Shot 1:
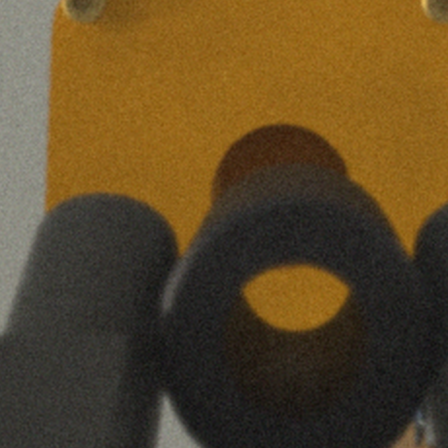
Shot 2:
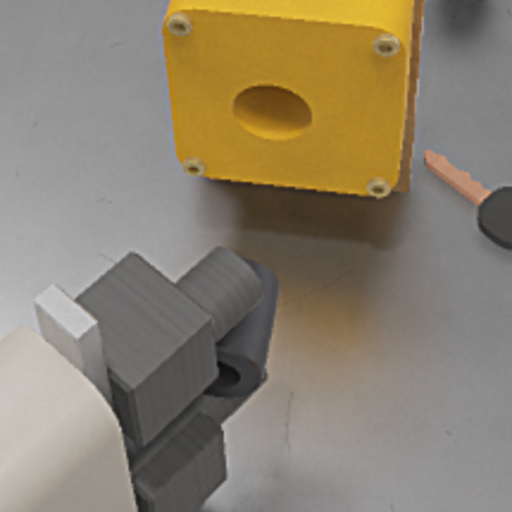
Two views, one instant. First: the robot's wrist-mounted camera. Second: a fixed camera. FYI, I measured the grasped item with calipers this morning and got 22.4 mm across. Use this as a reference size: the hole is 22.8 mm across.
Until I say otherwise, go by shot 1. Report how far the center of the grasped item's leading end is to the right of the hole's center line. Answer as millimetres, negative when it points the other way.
2.3
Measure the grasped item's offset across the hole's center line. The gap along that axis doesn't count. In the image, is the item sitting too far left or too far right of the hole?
Right
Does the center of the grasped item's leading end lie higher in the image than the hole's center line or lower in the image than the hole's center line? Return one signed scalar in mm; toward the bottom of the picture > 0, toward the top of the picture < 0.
0.2
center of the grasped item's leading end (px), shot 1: [296, 272]
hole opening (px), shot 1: [281, 196]
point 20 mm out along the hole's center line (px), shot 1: [279, 217]
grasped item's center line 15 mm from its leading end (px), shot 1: [296, 308]
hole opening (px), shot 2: [272, 113]
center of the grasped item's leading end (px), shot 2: [236, 282]
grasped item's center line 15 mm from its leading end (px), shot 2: [224, 334]
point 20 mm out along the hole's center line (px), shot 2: [260, 168]
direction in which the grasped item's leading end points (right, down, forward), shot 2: [0.14, -0.67, 0.73]
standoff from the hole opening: 54.6 mm
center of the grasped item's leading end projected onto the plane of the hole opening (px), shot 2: [271, 118]
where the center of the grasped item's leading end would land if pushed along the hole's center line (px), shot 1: [296, 197]
